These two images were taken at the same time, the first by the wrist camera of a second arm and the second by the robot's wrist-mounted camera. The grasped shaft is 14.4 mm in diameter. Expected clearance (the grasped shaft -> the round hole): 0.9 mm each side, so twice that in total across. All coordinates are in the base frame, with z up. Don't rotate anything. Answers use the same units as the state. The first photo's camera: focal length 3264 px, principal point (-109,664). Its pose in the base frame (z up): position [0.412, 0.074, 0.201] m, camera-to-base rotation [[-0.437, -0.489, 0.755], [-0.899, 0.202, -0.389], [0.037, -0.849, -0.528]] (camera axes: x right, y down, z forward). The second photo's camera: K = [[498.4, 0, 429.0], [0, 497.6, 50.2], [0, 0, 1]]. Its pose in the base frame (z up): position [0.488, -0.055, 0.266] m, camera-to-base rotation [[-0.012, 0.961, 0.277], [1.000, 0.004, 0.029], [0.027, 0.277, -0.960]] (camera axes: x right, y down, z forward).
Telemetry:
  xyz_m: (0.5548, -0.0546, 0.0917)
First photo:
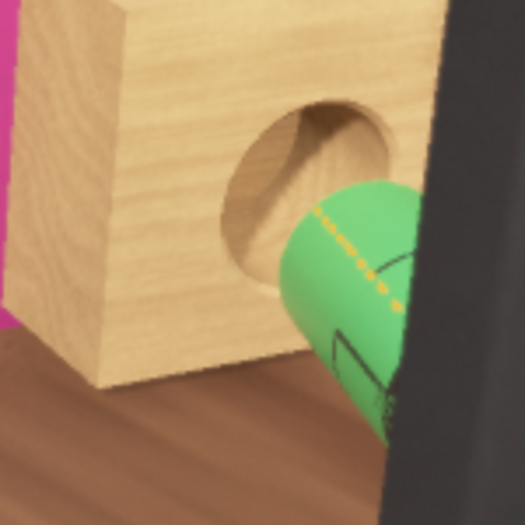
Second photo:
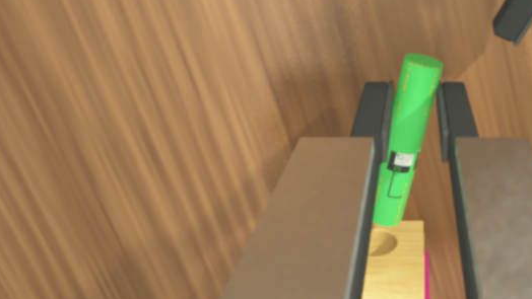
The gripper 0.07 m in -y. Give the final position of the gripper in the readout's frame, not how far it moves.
(0.5548, -0.1246, 0.0917)
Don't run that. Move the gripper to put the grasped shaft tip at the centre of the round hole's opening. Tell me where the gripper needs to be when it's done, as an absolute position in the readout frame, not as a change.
(0.5676, -0.0577, 0.0915)
